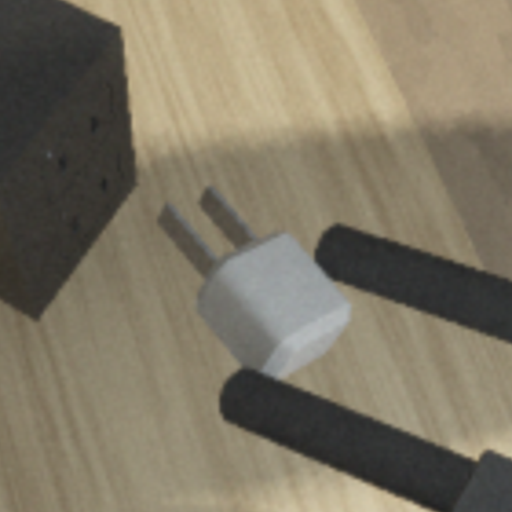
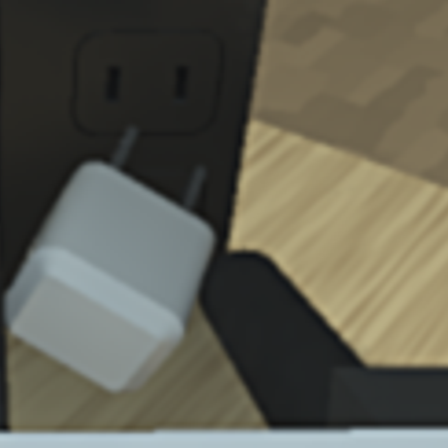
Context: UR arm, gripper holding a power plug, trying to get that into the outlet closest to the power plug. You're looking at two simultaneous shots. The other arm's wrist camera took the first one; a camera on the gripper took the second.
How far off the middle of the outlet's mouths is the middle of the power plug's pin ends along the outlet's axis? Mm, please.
29 mm

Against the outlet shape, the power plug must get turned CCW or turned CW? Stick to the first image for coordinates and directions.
CCW

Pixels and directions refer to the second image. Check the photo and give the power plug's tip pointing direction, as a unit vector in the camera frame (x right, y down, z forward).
[0.35, -0.62, 0.71]

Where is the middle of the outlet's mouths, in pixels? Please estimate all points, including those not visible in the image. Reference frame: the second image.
(146, 84)

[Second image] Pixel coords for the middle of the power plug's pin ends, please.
(159, 159)

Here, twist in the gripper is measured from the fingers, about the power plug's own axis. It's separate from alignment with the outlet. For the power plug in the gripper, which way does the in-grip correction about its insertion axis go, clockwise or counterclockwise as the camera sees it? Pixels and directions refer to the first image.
counterclockwise

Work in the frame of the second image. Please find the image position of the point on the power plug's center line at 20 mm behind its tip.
(128, 230)

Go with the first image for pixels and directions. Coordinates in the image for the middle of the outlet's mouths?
(79, 143)

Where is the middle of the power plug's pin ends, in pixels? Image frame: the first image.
(183, 202)

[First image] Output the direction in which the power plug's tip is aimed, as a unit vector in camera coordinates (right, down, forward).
[-0.61, -0.75, 0.25]

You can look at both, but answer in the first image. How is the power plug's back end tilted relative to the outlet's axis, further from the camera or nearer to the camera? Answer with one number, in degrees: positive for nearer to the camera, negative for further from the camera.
7

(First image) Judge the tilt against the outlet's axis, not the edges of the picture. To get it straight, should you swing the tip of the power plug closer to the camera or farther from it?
closer

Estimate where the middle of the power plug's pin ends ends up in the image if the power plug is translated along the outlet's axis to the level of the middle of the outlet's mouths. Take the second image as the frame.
(140, 74)

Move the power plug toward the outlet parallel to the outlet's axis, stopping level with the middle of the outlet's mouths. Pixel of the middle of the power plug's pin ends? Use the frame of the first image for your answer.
(75, 143)

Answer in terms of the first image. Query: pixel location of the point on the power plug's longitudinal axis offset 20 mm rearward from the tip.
(239, 268)

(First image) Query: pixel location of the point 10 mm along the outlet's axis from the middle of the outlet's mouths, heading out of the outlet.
(115, 163)

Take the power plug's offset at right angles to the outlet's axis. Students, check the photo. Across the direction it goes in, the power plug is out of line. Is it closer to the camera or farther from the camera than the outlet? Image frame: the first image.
Closer

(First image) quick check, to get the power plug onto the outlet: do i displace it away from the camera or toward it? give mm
away from the camera, 2 mm

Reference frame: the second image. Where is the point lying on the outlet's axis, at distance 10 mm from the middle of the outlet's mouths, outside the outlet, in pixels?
(153, 111)

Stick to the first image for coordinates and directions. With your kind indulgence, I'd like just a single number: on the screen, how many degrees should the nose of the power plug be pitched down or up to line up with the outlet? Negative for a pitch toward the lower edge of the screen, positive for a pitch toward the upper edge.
-19°

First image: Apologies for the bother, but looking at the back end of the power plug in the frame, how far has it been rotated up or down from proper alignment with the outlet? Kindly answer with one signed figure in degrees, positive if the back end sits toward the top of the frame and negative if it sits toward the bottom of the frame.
-19°

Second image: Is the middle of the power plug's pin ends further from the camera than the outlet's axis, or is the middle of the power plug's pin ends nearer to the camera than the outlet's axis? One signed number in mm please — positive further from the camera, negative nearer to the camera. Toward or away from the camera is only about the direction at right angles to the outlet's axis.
-2

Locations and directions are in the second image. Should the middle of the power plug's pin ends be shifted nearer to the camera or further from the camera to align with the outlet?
Further
